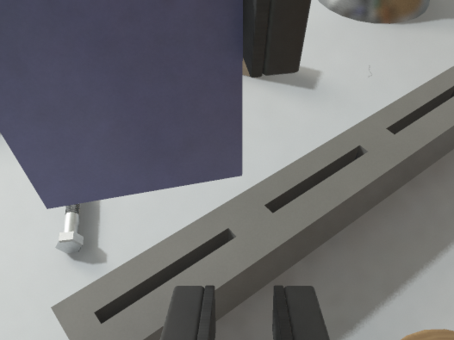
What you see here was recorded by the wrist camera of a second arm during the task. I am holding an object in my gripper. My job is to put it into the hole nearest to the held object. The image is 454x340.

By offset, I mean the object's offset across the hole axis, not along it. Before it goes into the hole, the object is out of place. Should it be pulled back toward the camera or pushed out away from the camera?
Pulled back

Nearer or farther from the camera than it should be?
farther

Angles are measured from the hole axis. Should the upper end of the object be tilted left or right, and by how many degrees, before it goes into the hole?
Right, 1.8 degrees

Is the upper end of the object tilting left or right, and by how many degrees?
Left, 1.8 degrees

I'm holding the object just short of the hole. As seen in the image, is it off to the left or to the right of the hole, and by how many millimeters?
To the left, 1 mm

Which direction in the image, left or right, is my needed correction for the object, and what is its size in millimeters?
Right, 1 mm

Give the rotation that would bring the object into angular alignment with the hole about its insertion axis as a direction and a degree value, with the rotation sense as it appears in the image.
anticlockwise 25.8 deg

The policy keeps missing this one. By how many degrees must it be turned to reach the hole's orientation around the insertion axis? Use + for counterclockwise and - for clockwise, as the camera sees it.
25.8°

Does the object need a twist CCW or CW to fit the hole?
It needs a 25.8° twist CCW.
